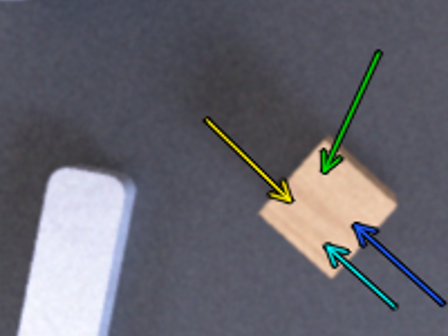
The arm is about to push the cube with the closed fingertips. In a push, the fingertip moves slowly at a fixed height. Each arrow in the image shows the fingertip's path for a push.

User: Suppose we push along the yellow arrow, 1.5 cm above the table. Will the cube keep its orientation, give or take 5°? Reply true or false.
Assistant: false
